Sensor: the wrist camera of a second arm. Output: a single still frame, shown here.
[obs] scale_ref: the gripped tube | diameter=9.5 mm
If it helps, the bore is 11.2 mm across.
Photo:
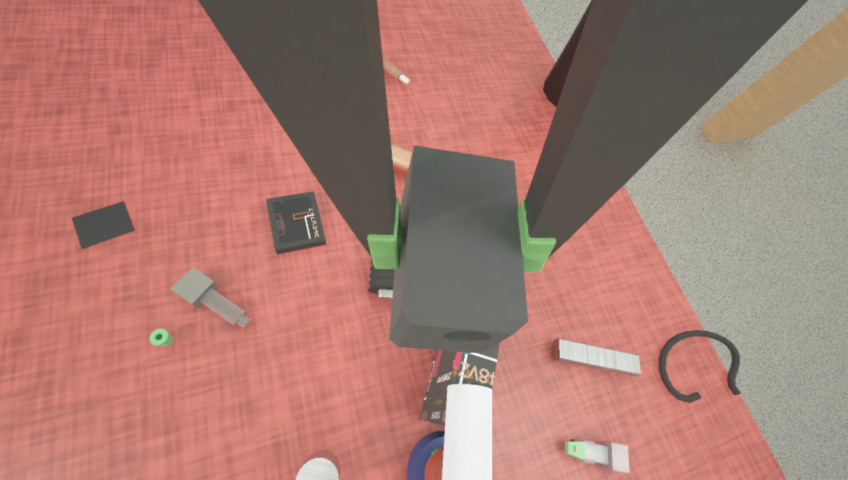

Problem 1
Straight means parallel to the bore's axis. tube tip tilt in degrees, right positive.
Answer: 3
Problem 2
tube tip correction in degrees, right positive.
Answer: -3
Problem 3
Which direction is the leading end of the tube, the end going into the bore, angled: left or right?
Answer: right
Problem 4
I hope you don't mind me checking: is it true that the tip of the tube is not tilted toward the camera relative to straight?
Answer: Yes
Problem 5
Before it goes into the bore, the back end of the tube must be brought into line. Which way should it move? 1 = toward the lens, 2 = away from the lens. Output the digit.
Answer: 2
